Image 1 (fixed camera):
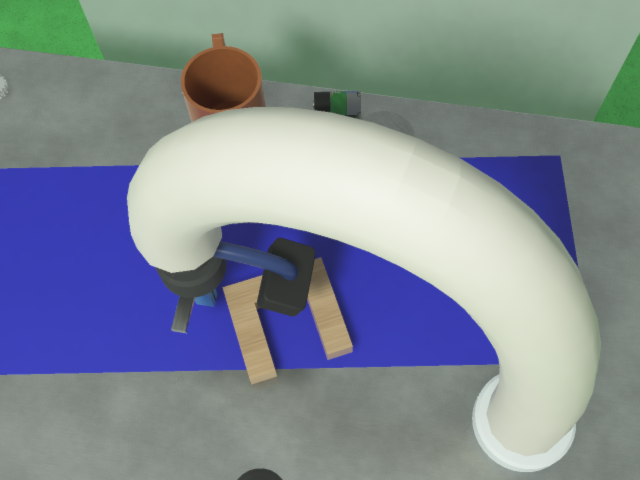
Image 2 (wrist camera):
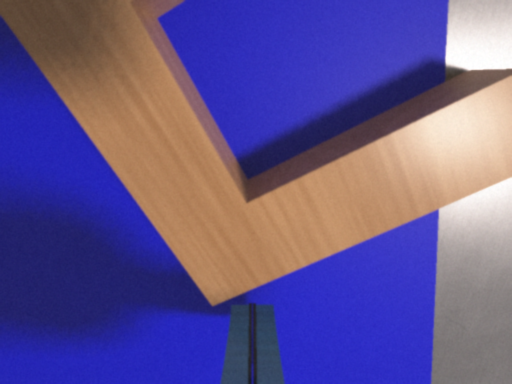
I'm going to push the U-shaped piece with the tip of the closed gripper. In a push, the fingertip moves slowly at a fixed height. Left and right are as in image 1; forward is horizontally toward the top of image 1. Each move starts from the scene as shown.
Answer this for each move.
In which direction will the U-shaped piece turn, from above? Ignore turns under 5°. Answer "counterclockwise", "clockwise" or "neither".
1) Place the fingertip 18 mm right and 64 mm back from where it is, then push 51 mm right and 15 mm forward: counterclockwise
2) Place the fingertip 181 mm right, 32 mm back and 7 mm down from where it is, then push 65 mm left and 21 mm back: clockwise
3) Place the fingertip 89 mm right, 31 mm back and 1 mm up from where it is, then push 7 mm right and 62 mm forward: counterclockwise
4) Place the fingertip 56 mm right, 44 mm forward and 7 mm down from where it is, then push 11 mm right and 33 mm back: neither
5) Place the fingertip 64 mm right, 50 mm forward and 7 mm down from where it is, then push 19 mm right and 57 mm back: clockwise
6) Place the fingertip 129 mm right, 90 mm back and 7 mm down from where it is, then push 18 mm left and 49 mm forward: counterclockwise
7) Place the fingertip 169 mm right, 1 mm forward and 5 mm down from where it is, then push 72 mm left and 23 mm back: clockwise
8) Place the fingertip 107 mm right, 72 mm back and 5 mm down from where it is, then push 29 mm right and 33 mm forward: counterclockwise
